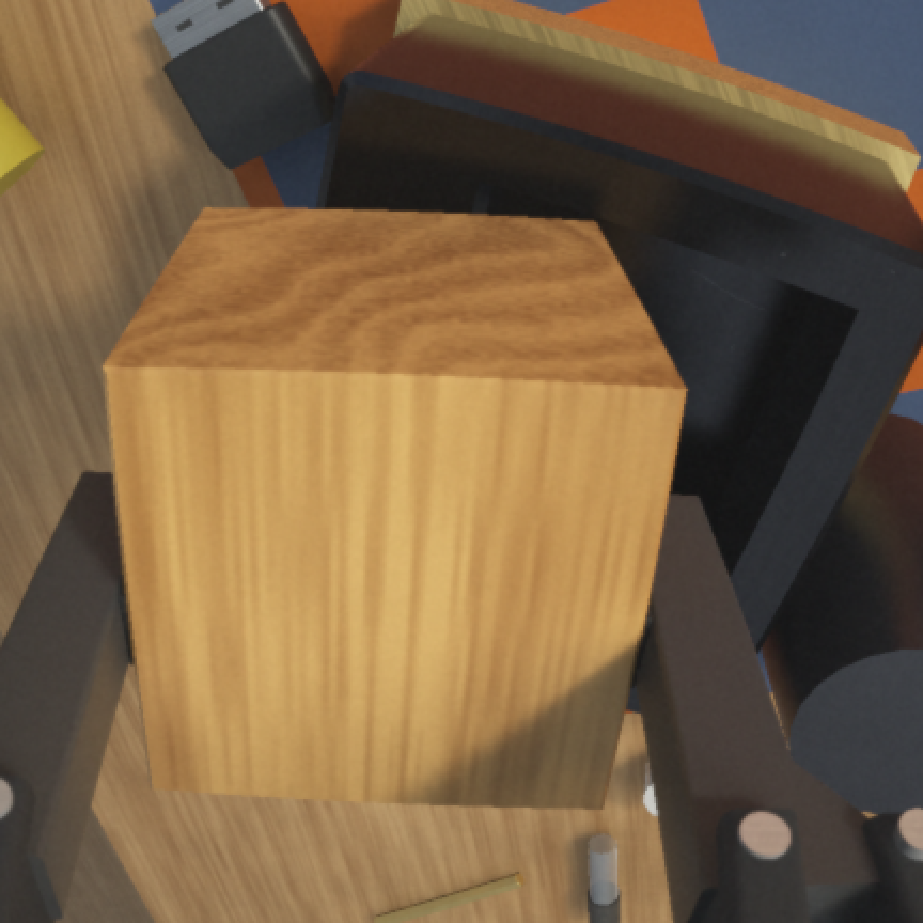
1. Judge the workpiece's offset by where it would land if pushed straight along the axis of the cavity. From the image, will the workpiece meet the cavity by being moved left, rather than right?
No
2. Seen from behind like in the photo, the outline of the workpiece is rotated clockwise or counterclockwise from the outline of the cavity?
counterclockwise
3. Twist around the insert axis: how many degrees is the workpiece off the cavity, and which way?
11°, counterclockwise
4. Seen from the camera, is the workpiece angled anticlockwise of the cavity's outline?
Yes
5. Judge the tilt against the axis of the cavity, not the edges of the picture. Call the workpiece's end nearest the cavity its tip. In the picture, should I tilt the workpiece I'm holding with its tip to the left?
No
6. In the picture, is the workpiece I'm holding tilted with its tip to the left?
Yes
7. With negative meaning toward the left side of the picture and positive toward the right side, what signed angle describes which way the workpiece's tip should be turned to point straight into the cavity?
+11°
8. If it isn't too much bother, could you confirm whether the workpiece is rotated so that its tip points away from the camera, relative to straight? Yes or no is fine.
Yes
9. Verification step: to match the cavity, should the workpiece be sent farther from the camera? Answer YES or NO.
YES
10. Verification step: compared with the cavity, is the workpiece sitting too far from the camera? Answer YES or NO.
NO
